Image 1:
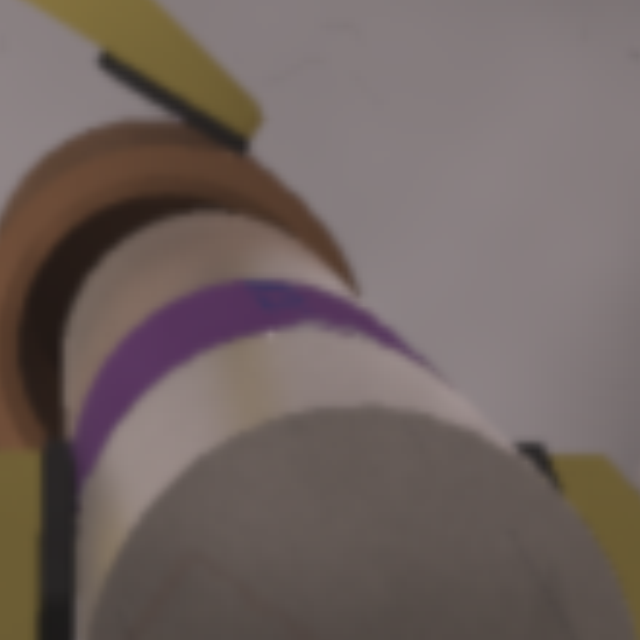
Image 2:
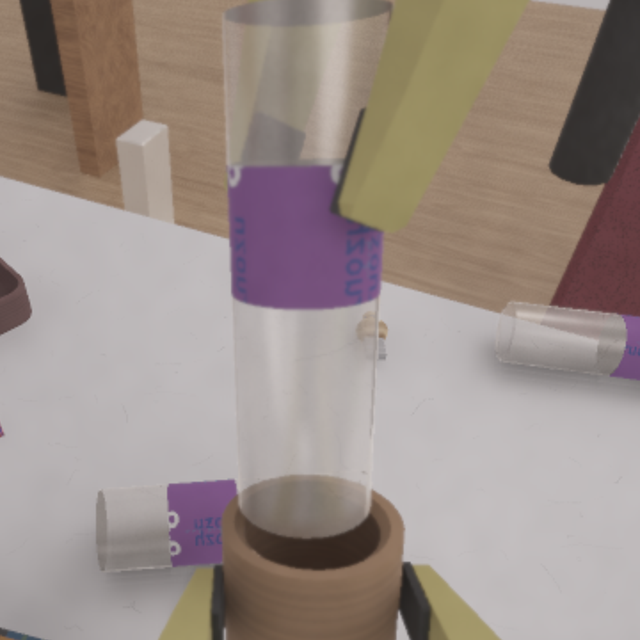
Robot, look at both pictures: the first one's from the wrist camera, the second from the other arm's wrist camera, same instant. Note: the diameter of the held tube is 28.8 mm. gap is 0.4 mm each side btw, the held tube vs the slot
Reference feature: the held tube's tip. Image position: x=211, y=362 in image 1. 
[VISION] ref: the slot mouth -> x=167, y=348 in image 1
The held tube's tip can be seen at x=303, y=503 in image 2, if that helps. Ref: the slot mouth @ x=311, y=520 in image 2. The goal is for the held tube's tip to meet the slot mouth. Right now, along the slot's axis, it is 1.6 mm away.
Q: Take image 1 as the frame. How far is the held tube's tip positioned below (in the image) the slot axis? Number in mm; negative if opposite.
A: 1
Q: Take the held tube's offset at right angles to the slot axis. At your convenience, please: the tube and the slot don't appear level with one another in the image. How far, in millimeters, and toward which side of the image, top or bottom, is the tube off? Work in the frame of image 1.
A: Toward the bottom, 1 mm
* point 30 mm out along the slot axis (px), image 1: x=184, y=409
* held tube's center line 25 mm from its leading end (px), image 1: x=235, y=414
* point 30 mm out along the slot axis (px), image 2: x=314, y=392
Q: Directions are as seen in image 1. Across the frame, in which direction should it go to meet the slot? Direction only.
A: left
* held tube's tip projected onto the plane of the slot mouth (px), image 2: x=303, y=509
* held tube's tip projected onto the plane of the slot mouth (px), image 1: x=210, y=359
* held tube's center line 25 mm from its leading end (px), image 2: x=304, y=399
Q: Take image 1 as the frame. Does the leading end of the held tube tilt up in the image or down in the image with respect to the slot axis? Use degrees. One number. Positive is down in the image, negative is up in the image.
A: 0
